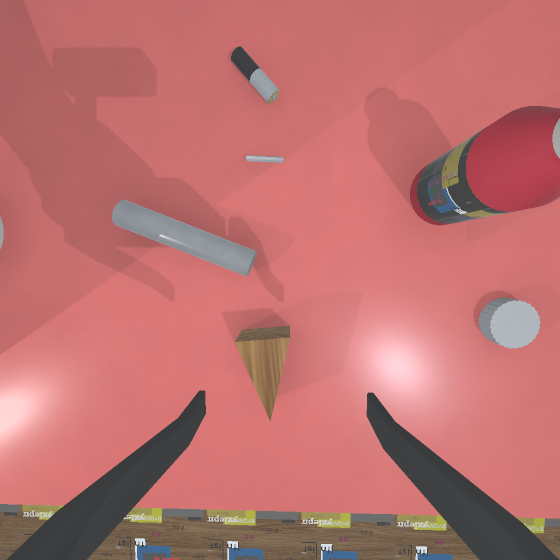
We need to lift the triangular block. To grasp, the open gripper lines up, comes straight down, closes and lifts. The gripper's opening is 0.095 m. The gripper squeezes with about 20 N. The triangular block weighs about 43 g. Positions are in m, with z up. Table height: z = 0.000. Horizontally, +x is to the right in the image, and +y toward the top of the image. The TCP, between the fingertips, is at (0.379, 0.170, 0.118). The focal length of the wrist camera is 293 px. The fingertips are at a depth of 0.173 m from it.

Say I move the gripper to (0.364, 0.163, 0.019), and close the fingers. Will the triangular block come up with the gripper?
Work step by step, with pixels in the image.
Open fingertips: (219, 357) and (321, 358)
Their height above the table: 0.019 m
Way in: clear.
The fingers overlap it by 0.023 m from their tips.
Width at the pads: 0.035 m
Once gripped, the pads press on it about 20° from head-on.
Weight: about 43 g
Center of mass: (266, 358), 0.001 m horizontally from the middle of where it's gripped
The pads can hold that.
Answer: Yes.
